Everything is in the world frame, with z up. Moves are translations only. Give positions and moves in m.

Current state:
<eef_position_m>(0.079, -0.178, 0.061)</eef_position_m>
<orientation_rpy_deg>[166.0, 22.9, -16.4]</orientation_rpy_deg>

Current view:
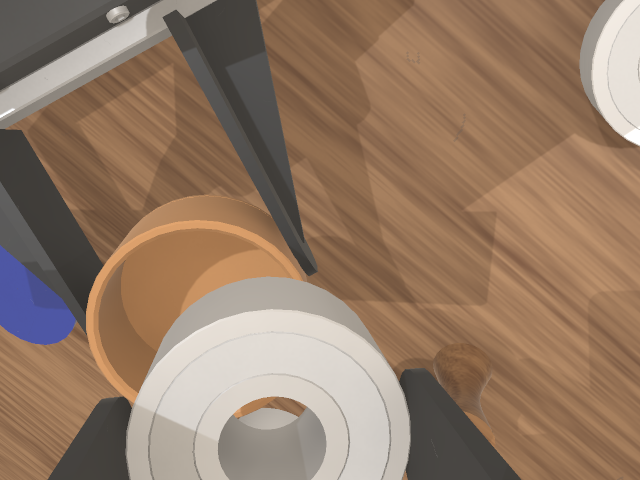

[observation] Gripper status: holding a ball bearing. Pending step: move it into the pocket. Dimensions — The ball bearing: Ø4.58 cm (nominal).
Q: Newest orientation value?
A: [166.0, 22.9, -16.4]
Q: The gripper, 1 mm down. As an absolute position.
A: (0.079, -0.178, 0.060)
